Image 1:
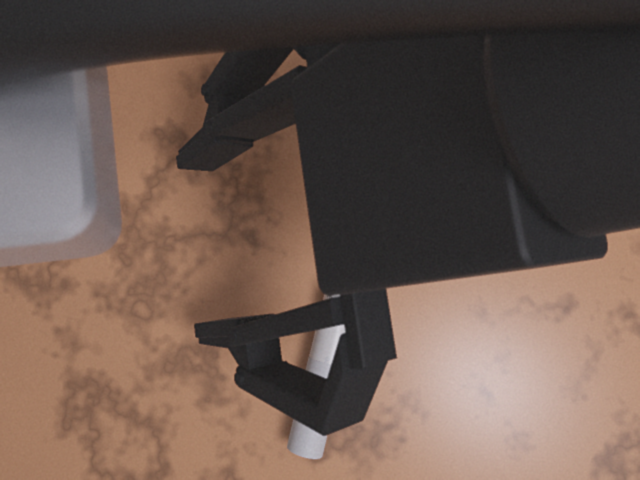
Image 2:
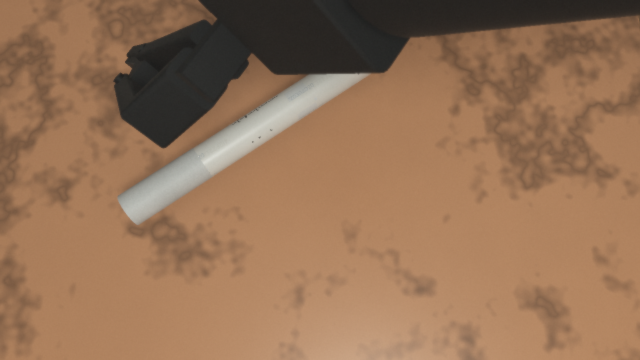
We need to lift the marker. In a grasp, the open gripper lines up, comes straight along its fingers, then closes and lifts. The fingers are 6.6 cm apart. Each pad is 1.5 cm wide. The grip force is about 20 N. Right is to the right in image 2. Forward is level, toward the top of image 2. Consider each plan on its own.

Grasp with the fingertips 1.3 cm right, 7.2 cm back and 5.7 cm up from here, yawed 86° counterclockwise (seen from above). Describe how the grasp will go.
The fingers miss it, and close on air.

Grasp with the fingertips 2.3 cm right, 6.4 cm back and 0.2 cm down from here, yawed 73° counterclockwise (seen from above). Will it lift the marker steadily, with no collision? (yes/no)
no

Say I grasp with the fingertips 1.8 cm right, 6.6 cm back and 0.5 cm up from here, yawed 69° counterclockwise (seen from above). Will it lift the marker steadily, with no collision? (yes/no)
no

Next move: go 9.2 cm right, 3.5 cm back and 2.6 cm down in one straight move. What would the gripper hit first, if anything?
The marker

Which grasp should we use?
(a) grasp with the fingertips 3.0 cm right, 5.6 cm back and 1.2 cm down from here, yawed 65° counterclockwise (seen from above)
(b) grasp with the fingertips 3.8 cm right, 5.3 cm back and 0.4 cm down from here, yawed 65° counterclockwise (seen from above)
(a)

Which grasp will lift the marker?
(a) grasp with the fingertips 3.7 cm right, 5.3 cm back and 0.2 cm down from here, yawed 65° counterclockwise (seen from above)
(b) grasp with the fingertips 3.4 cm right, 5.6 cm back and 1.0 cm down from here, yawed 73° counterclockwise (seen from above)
(b)

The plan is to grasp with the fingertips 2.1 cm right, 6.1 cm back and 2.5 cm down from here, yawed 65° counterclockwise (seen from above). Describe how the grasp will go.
A finger hits the table on the way in.

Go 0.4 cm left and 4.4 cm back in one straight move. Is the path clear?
Yes

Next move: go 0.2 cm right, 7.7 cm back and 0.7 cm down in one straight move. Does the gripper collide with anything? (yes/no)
yes

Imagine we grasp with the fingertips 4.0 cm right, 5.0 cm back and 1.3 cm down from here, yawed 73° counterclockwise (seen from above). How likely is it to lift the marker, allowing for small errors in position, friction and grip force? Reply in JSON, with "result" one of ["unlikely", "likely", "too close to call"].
{"result": "likely"}
